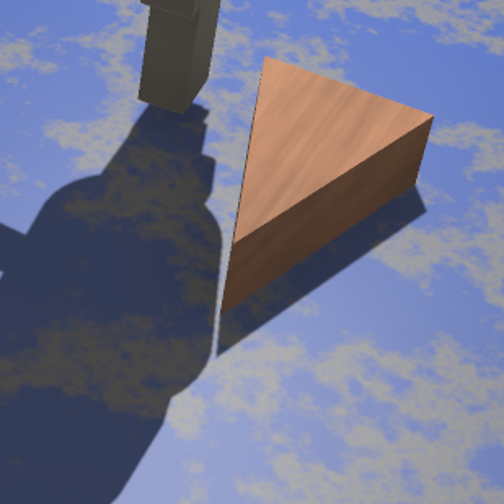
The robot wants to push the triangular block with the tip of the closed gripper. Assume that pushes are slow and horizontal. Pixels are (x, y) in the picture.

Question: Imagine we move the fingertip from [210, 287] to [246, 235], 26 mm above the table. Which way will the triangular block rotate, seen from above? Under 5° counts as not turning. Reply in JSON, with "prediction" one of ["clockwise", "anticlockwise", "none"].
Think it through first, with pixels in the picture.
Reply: In the picture, it goes mostly up.
The center of mass is at [305, 168]. Projected to the push's height, it's at [309, 149].
The push's line passes through the center of mass.
Pushing up, through the center of mass, slides it with almost no turn.
Answer: {"prediction": "none"}
